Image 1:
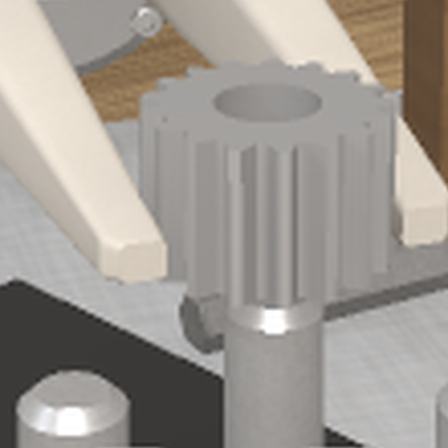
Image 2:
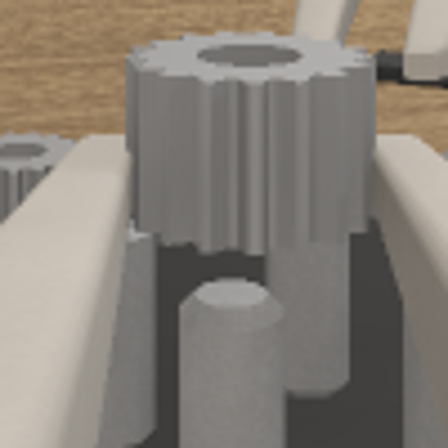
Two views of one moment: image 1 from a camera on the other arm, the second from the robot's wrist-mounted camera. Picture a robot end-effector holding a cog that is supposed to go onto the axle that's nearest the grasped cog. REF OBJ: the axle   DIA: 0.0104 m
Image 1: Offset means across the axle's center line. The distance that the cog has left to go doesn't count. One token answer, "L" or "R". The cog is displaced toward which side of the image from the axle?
L
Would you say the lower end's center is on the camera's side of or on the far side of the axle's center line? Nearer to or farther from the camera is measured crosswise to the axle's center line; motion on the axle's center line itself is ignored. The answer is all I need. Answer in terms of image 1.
Camera's side
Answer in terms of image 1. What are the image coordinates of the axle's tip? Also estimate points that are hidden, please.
(273, 293)
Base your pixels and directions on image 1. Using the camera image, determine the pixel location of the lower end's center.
(267, 250)
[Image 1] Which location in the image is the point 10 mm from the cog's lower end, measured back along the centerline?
(267, 157)
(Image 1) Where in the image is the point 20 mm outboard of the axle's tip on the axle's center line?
(274, 111)
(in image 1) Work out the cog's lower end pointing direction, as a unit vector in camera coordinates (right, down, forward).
[0.01, 0.96, 0.28]
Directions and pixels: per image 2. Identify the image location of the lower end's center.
(249, 212)
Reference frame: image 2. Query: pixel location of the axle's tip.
(231, 293)
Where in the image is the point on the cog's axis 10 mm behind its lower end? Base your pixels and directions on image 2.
(249, 112)
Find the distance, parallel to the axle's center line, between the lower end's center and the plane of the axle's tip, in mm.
7 mm
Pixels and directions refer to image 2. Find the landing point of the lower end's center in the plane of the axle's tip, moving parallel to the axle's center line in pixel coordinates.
(249, 279)
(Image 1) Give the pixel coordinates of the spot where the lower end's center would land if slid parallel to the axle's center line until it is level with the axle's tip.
(267, 312)
